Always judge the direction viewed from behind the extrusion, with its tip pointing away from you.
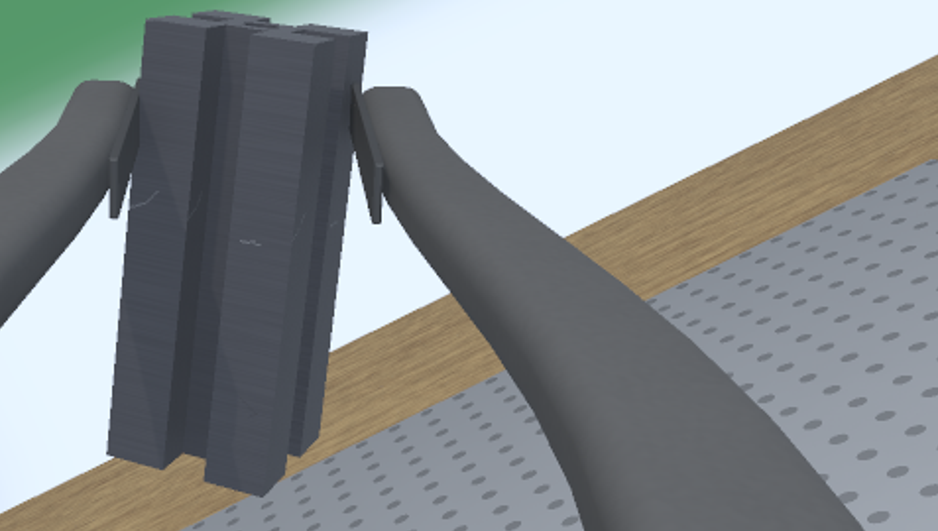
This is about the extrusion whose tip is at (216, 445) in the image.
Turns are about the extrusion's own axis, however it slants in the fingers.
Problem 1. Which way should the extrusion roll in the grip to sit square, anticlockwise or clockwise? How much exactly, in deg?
Anticlockwise, 22°
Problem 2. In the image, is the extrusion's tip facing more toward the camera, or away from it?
Away
